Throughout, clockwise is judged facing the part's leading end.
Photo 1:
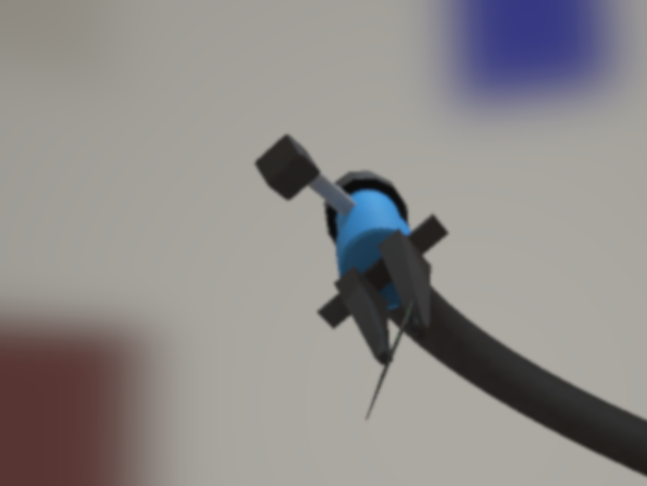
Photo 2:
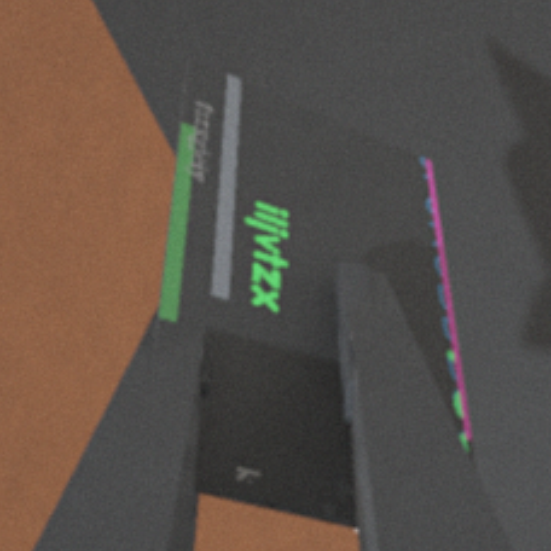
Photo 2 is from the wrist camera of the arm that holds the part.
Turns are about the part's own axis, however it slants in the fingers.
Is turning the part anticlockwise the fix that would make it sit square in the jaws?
no

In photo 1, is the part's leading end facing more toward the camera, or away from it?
toward
